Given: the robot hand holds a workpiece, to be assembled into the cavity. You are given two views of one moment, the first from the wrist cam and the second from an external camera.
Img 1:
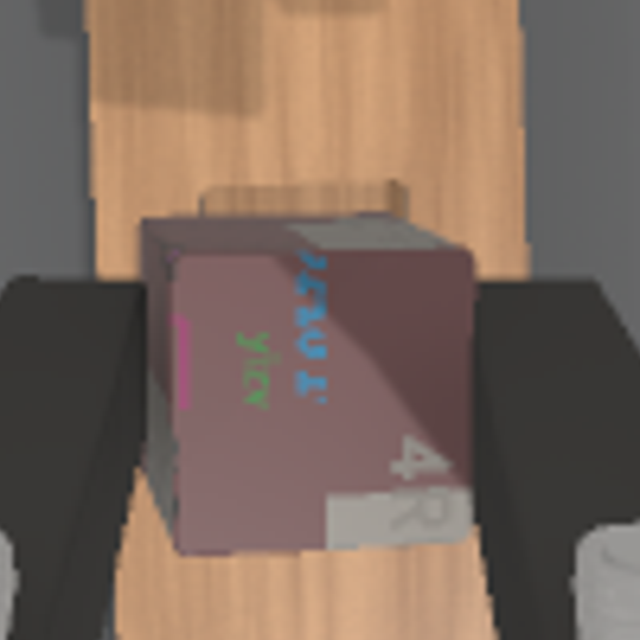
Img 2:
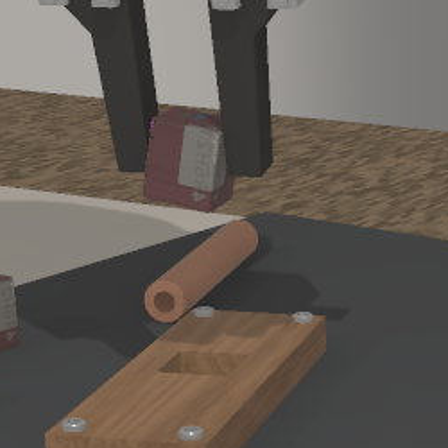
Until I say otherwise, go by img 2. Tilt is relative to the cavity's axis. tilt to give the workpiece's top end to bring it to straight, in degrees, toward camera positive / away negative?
-4°

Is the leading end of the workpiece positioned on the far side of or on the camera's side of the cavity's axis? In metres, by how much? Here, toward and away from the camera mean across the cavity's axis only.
0.0033 m to the far side

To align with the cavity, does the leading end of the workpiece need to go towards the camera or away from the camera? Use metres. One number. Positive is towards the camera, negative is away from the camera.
0.0033

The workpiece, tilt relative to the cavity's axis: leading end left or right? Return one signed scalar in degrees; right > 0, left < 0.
-10

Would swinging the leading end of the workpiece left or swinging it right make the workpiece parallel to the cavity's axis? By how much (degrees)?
10 degrees right
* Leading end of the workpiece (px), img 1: [269, 344]
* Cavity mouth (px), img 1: [307, 287]
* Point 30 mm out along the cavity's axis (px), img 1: [308, 341]
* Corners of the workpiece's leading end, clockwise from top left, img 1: [136, 216], [397, 211], [396, 465], [139, 476]
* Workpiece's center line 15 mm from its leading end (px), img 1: [306, 384]
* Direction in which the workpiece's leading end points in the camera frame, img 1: [-0.19, 0.00, 0.98]
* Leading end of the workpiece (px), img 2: [187, 197]
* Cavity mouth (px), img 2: [203, 363]
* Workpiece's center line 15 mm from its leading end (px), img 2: [194, 143]
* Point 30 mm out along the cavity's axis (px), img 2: [197, 257]
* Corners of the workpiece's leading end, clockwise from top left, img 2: [141, 197], [167, 182], [233, 198], [209, 213]
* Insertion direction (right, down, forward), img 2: [0.01, 0.92, 0.39]
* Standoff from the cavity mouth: 0.0455 m
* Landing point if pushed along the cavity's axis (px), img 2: [196, 359]
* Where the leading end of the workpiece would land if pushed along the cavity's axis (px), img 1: [277, 262]
